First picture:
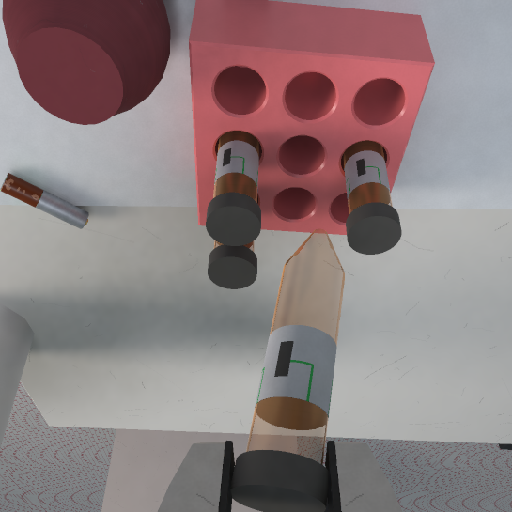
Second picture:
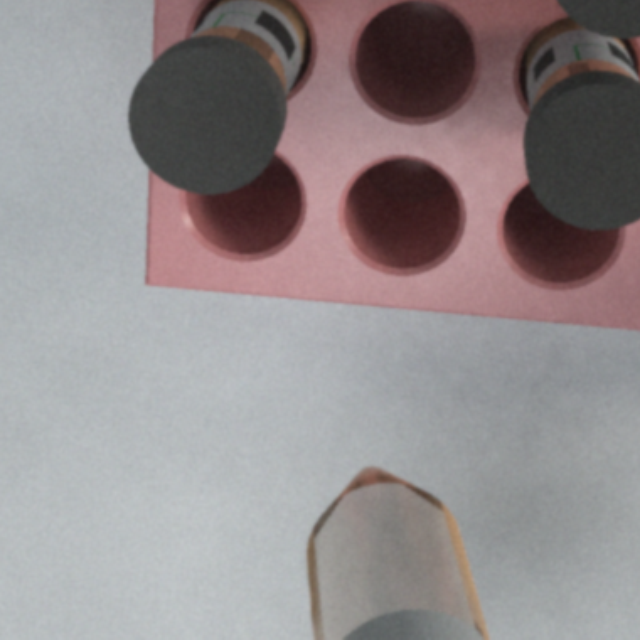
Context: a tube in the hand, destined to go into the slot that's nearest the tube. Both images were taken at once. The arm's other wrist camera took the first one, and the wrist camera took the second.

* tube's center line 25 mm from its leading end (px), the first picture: (309, 300)
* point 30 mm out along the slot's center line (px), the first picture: (313, 147)
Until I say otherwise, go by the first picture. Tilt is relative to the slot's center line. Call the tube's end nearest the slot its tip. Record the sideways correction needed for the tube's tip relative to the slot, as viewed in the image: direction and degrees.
Left, 9°
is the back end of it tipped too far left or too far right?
left
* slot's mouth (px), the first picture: (310, 98)
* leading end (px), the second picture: (371, 482)
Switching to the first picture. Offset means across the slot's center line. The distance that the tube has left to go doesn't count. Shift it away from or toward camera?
Away
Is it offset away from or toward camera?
Toward
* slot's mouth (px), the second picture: (401, 216)
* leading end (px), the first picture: (320, 234)
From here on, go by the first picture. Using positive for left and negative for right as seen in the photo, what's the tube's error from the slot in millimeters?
-0.7 mm
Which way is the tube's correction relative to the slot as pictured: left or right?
Left
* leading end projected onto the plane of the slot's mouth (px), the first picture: (311, 84)
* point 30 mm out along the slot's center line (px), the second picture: (392, 284)
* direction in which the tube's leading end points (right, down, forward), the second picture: [-0.12, -0.28, 0.95]
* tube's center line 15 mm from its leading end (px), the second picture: (383, 550)
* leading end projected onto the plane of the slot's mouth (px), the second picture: (401, 248)
